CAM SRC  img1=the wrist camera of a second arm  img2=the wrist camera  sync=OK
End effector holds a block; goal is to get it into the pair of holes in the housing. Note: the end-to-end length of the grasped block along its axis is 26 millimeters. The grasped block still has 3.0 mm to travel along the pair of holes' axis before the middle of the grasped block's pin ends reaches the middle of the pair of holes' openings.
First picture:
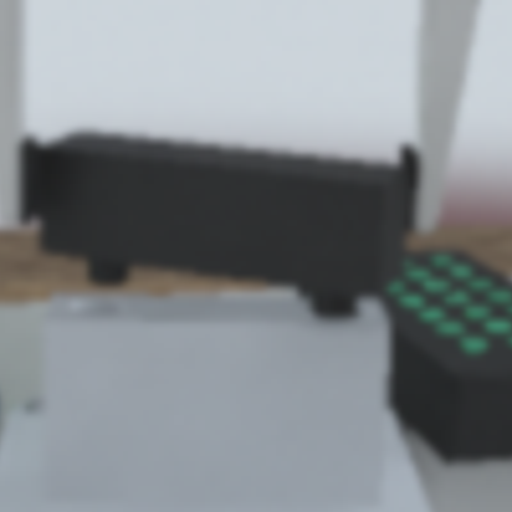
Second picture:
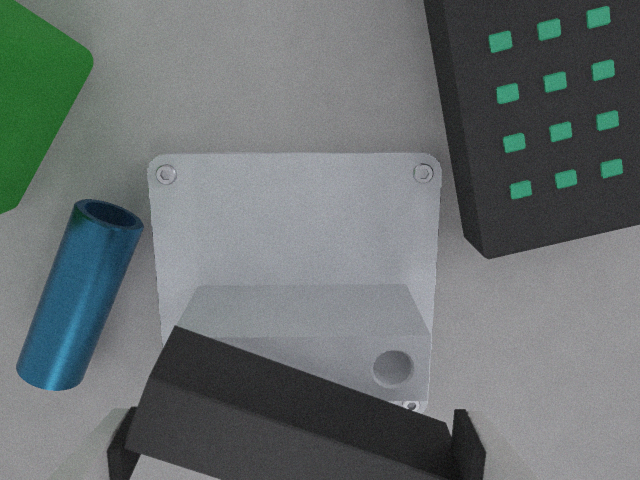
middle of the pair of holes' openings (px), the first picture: (216, 309)
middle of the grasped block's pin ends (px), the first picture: (218, 297)
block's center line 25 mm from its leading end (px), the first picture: (221, 161)
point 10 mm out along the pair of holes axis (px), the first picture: (218, 255)
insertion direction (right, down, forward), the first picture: [-0.03, 0.98, 0.20]
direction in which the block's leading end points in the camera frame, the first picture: [-0.03, 0.97, 0.24]
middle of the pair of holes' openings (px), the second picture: (301, 370)
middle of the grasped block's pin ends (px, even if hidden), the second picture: (301, 388)
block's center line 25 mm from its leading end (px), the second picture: (299, 464)
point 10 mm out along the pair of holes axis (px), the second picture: (300, 393)
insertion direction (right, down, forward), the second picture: [-0.02, -0.28, 0.96]
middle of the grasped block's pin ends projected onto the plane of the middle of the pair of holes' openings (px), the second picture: (301, 381)
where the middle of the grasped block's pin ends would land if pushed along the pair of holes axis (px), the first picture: (217, 313)
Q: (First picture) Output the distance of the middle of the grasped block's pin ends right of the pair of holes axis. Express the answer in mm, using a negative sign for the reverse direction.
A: 0
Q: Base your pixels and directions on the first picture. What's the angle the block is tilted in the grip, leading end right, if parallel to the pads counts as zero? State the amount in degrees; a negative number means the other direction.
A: 0
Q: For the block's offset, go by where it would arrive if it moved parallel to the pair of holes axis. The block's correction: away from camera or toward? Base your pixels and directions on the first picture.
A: Away from the camera.
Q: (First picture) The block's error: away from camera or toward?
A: Toward the camera.
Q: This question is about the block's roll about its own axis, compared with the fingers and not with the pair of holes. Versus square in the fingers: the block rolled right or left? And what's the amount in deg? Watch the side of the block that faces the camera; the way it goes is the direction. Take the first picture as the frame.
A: left, 22 degrees
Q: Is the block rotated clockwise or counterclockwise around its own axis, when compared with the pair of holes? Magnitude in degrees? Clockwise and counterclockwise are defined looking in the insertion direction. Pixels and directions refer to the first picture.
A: clockwise, 23 degrees
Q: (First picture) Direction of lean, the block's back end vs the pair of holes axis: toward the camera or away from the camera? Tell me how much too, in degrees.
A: toward, 3 degrees
